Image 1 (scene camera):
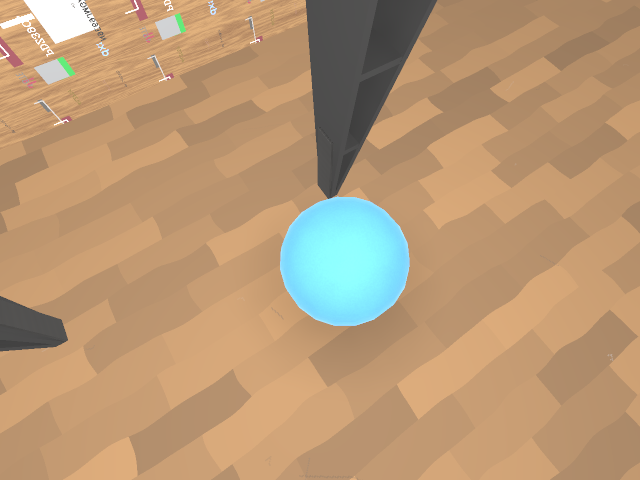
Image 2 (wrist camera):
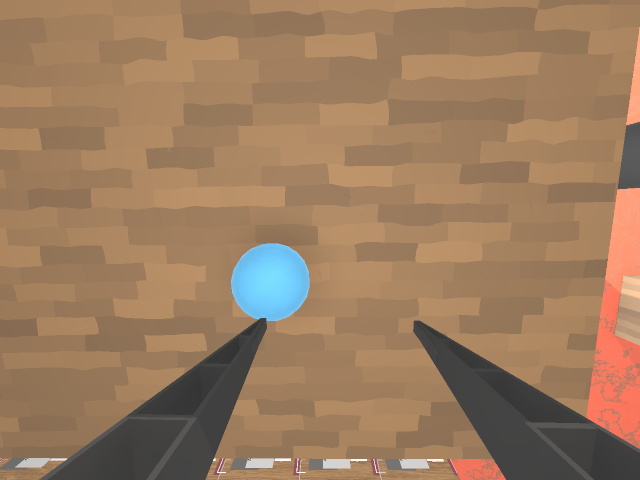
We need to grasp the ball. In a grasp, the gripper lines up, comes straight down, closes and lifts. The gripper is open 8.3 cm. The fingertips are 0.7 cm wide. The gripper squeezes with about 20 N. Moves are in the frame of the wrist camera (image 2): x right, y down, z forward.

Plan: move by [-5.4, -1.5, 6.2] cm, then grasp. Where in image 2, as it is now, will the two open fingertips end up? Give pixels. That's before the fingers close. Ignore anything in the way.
[218, 278] and [318, 280]

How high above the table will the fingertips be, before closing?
3.8 cm

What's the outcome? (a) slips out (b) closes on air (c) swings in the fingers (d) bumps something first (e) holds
e

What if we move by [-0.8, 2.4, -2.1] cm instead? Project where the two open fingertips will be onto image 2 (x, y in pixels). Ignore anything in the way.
[241, 387] and [413, 390]

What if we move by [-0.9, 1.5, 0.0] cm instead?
[250, 349] and [396, 351]

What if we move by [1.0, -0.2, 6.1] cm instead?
[295, 295] and [397, 297]

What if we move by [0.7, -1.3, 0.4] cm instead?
[279, 299] and [421, 301]
